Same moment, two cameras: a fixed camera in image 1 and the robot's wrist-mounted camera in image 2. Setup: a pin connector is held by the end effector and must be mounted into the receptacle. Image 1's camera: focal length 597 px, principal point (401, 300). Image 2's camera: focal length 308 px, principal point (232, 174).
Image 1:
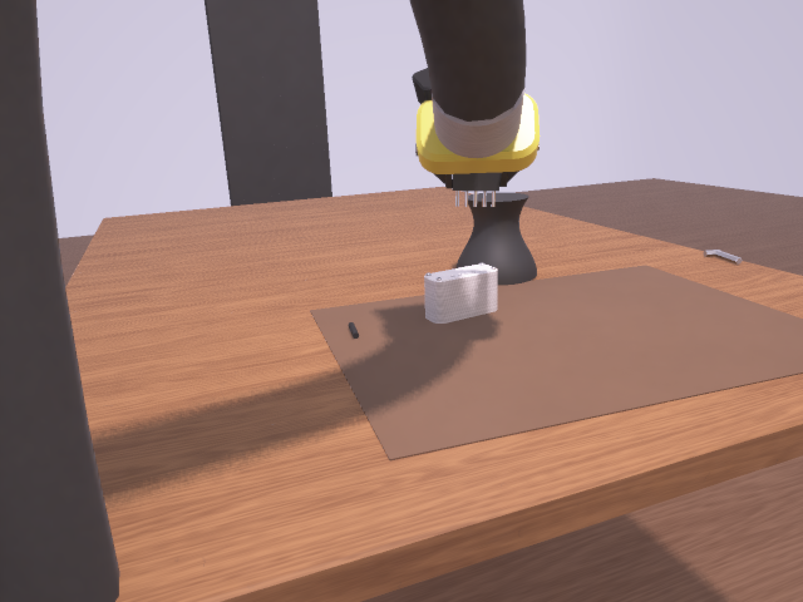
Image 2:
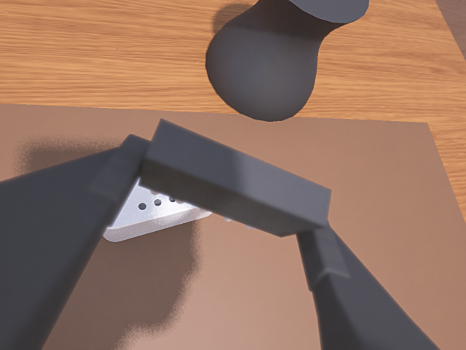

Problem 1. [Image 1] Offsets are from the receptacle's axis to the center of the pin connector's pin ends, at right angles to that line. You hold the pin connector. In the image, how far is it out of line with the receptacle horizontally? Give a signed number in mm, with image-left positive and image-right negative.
-8.2 mm
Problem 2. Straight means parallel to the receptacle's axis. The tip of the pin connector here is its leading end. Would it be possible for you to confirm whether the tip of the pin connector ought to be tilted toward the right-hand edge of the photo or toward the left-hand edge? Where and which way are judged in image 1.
It ought to be tilted toward the right-hand edge.
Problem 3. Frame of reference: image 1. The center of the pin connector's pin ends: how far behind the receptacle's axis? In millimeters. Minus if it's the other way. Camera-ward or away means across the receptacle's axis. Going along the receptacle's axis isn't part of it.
-21.0
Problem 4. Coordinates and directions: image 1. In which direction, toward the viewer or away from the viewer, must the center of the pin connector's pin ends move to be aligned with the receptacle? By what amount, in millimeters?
21.0 mm away
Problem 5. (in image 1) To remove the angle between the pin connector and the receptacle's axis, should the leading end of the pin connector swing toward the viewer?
Yes
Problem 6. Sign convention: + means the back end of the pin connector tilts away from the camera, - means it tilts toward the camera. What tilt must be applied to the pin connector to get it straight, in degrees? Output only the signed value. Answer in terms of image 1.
+3
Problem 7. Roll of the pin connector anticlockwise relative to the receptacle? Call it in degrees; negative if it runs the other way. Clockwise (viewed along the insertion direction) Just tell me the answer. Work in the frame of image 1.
-35
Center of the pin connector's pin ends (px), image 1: (475, 206)
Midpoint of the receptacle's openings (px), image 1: (466, 273)
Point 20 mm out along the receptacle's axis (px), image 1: (466, 253)
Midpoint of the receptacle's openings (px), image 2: (172, 198)
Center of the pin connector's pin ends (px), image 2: (204, 208)
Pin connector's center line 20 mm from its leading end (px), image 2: (224, 192)
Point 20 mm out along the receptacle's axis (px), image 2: (178, 187)
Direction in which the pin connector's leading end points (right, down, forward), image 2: [-0.33, 0.29, 0.90]
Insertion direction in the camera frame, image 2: [-0.31, 0.34, 0.89]
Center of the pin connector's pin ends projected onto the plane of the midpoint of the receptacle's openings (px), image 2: (174, 241)
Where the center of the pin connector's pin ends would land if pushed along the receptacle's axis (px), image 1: (475, 279)
